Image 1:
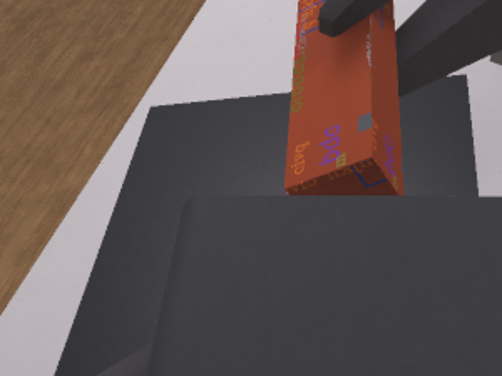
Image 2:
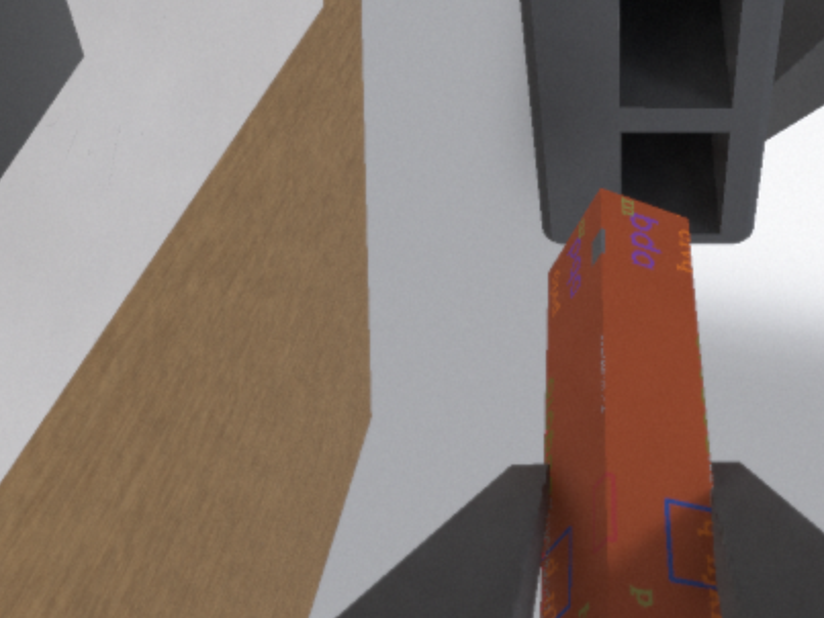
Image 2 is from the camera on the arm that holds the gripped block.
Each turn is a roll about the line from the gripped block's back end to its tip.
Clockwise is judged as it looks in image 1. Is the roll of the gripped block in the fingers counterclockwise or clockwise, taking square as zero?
counterclockwise
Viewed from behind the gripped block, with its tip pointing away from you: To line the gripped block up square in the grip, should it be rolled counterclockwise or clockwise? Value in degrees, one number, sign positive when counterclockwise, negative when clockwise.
+26
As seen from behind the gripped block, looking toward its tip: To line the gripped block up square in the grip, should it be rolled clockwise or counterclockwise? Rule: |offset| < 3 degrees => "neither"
counterclockwise
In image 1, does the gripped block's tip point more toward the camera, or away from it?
toward
